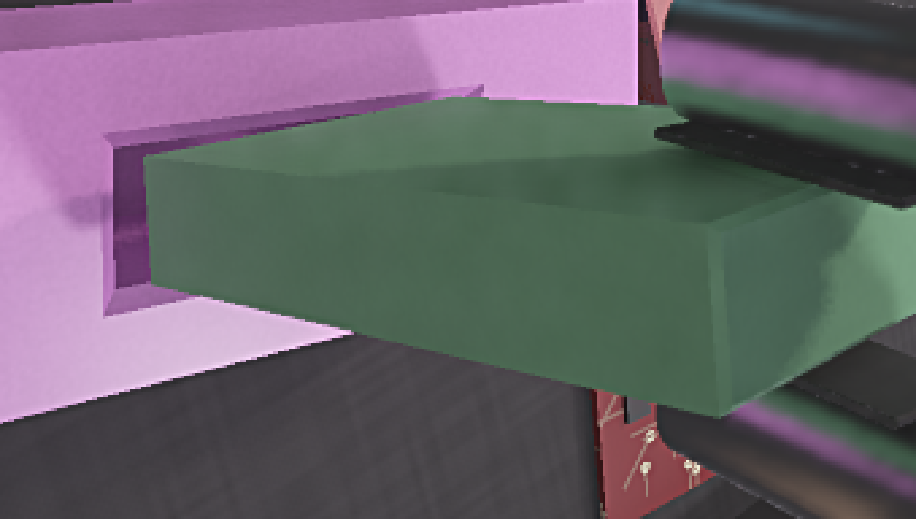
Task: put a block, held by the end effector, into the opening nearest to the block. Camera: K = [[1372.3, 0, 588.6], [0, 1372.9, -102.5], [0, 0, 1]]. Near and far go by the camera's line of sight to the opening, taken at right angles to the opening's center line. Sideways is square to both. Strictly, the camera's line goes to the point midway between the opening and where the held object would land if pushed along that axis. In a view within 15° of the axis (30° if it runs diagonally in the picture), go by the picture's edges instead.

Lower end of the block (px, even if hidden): (314, 180)
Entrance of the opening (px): (311, 189)
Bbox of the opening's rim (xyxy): [120, 101, 469, 294]
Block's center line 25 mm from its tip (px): (472, 199)
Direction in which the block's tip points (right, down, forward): [-0.74, 0.06, 0.66]
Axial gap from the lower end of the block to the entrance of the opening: 0.004 m
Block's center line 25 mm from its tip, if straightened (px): (443, 230)
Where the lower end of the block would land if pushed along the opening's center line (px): (294, 172)
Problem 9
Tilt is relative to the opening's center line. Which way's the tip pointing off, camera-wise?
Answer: Toward the camera.
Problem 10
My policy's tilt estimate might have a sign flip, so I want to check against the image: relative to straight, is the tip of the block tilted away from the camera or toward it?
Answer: The tip is tilted toward the camera.
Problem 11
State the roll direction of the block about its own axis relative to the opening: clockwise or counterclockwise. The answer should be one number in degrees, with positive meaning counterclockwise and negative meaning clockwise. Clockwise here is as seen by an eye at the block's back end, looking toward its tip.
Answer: 1
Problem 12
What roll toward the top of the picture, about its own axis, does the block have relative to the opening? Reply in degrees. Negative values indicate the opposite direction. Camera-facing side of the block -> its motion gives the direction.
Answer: -1
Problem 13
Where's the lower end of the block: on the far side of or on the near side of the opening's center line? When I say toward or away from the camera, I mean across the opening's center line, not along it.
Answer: Near side
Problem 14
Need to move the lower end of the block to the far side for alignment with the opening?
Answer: Yes
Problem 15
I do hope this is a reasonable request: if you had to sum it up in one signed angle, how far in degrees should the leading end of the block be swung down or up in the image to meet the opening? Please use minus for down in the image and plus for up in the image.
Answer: +9°
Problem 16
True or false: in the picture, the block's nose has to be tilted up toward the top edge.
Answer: True
